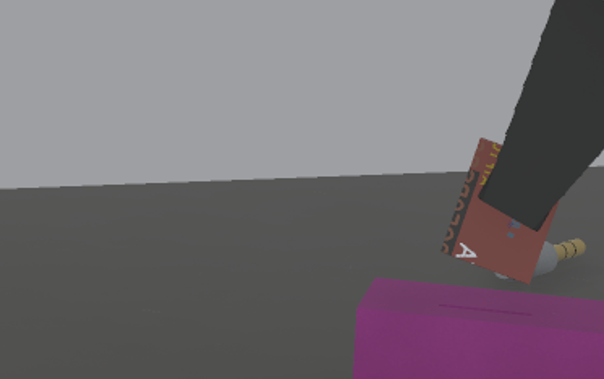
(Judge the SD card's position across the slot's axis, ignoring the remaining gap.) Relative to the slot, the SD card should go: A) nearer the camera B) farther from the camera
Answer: B
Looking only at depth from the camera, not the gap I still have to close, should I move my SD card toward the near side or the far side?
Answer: Toward the far side.
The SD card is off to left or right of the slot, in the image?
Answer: Left
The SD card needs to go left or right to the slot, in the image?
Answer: Right
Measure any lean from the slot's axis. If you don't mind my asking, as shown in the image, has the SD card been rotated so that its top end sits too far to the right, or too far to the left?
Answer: Its top end sits 15.1° too far to the right.
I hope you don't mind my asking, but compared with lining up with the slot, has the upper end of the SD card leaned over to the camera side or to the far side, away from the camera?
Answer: Camera side
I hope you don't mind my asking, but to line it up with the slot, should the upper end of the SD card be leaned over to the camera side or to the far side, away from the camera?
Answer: Far side
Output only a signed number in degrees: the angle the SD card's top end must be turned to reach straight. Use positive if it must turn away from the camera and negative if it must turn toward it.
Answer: 3.6
